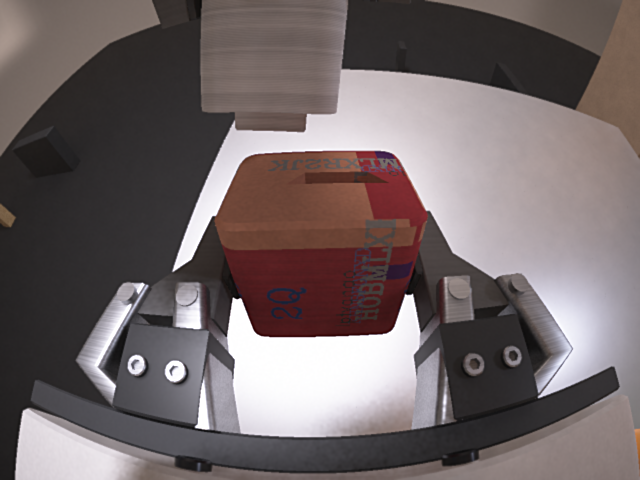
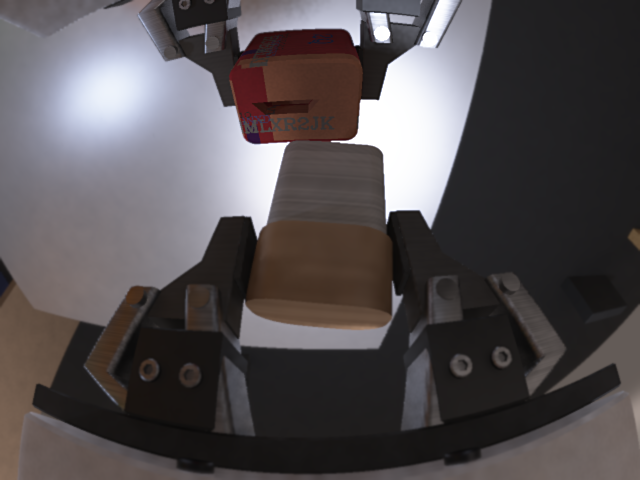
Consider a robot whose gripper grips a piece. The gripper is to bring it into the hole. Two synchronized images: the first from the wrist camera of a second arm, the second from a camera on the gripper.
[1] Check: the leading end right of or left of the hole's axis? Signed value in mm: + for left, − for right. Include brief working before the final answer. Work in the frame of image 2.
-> Leading end at (334, 151), hole at (285, 107)
Gap along the axis ≈ 6.0 mm
Pushed straight in, it lands at (334, 140)
Its miss has a component of 49.7 px right
Scale that way ≈ 3.24 px/mm
Offset = 49.7 / 3.24 = 15.3 mm
Answer: -15.3
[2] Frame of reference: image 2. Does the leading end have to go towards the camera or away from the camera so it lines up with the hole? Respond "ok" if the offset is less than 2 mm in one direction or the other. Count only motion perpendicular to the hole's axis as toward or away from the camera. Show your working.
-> Image 2: leading end at (334, 151), hole at (285, 107)
Image 1: leading end at (270, 129), hole at (336, 177)
Let g be the gap along the axis, d the offset away from image 2's camera, and s the offset to the right in image 2
s ≈ 15.4 mm
In image 2 it looks 10.9 mm out along the axis: 0.51 g + 0.85 d - 0.15 s = 10.9
In image 1 it looks 11.1 mm out along the axis: 0.87 g + 0.48 d + 0.01 s = 11.1
Solving: g = 6.0 mm, d = 11.9 mm
Answer: towards
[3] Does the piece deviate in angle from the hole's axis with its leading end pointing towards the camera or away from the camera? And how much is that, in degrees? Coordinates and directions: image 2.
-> 6° towards
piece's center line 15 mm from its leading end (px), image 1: (272, 65)
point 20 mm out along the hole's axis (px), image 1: (337, 76)
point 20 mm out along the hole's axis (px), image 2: (278, 147)
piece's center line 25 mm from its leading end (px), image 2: (328, 219)
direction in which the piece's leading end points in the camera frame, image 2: [0.10, -0.88, 0.46]
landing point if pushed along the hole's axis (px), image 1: (273, 153)
